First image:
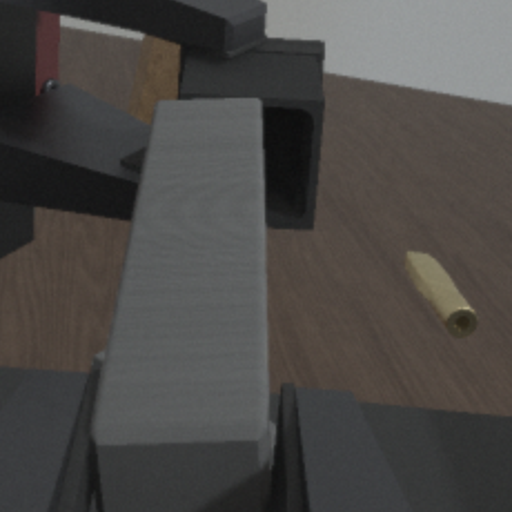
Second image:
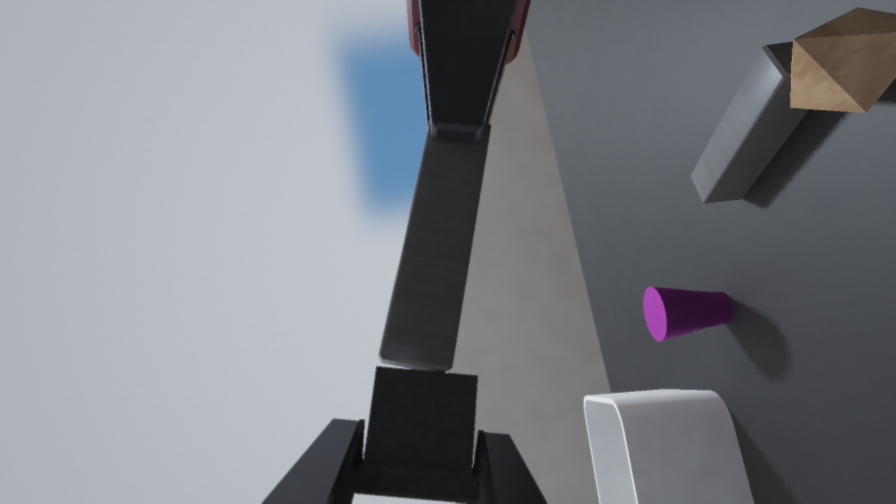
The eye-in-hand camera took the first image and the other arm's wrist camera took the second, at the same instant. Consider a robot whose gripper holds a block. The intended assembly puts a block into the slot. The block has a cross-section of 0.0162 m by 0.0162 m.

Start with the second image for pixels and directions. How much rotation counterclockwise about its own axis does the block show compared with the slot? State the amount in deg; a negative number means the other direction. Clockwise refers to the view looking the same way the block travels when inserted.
6
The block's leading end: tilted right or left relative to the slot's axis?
left
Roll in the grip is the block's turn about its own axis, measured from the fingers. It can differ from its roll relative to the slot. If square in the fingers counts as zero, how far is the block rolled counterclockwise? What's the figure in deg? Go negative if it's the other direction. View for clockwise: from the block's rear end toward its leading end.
7
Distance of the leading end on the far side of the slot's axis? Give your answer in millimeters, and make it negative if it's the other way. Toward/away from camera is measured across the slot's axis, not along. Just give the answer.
-6
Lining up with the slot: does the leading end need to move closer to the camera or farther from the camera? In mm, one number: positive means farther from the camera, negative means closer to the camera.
6
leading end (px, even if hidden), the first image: (210, 143)
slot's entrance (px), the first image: (248, 163)
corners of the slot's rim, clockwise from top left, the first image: (188, 101), (315, 109), (305, 222), (183, 215)
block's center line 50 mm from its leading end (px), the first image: (191, 385)
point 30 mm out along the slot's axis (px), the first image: (247, 272)
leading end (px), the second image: (412, 367)
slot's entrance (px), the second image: (426, 373)
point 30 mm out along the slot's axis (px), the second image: (438, 256)
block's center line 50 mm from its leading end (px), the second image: (448, 176)
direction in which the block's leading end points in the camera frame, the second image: [-0.17, 0.93, -0.33]
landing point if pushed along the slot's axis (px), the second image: (412, 370)
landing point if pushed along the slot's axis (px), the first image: (210, 141)
